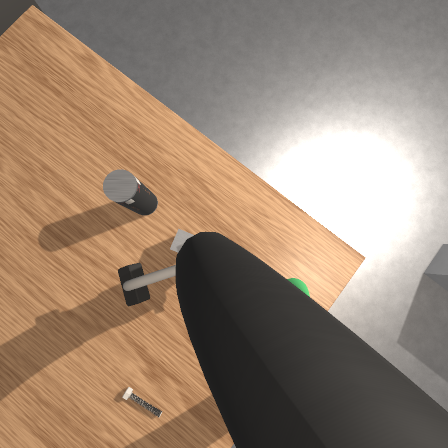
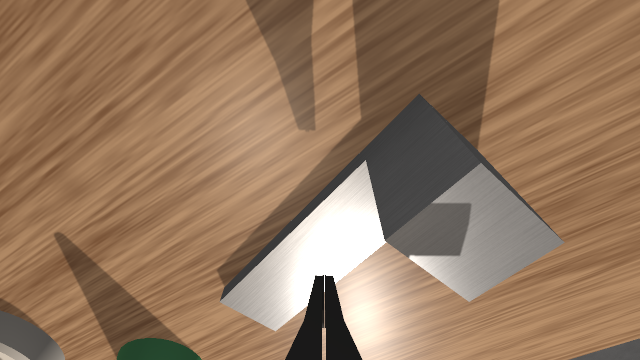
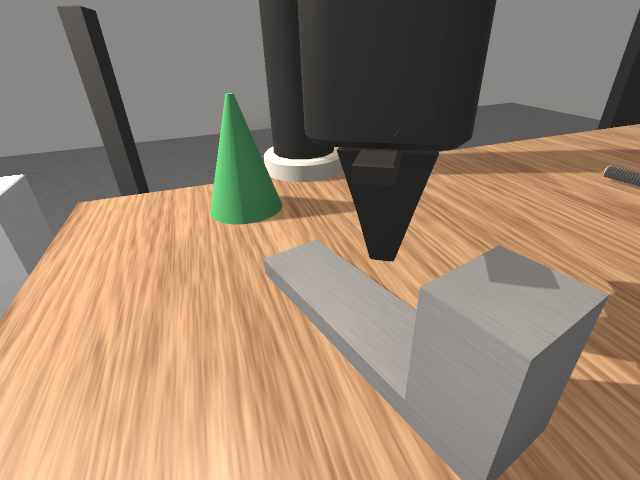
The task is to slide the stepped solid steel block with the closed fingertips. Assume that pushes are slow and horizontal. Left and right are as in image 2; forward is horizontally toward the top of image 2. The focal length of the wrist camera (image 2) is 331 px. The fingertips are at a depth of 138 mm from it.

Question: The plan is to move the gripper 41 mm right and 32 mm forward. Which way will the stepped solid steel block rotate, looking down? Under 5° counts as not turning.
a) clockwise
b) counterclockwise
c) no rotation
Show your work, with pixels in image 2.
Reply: The push goes from (324, 283) to (436, 222).
In image 2, it goes mostly right.
The center of mass is at (381, 216). Projected to the push's height, it's at (389, 247).
The push's line passes through the center of mass.
Pushing right, through the center of mass, slides it with almost no turn.
Answer: c
